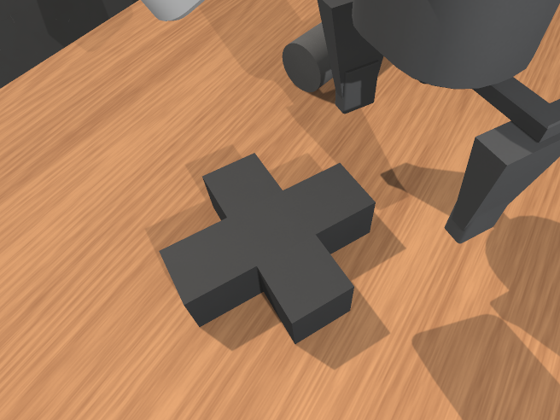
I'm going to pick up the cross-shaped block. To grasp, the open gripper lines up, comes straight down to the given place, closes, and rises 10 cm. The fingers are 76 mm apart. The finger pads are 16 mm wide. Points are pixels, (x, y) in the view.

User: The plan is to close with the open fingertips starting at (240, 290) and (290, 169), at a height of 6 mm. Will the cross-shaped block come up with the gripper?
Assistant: No
